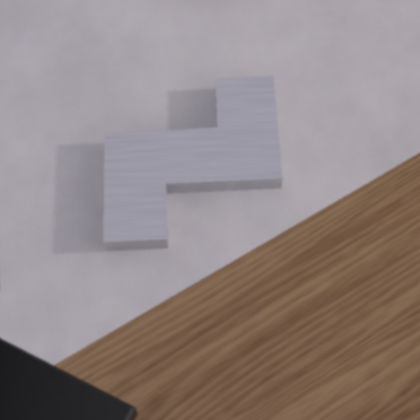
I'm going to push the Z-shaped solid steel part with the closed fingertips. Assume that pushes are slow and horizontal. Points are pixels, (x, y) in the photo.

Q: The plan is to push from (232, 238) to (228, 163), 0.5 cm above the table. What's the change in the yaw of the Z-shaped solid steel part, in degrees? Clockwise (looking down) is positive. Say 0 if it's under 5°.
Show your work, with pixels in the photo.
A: In the photo, it goes mostly up.
The center of mass is at (192, 160).
The push's line passes right of the center of mass.
Pushing up, right of the center of mass, turns it counterclockwise.
Answer: -22
